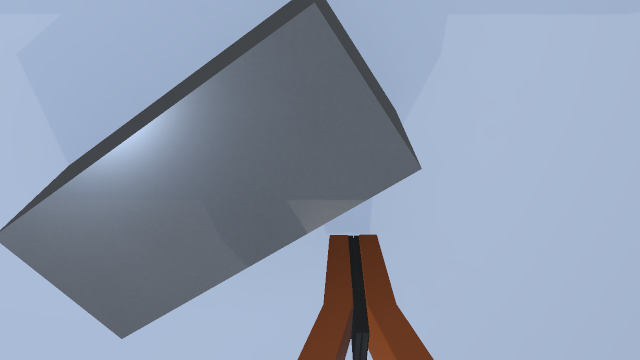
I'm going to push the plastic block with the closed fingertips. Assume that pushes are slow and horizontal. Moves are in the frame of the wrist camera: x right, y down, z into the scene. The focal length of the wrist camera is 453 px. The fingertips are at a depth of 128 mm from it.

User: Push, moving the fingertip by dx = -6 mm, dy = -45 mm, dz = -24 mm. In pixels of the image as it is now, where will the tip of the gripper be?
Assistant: (335, 75)

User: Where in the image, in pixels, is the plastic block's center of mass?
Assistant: (215, 166)

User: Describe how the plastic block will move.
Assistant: It slides, and turns counterclockwise by about 30° (seen from above).

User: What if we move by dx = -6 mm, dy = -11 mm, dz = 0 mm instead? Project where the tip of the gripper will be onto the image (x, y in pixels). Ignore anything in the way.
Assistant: (330, 213)

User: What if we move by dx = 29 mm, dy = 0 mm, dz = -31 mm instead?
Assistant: (500, 275)
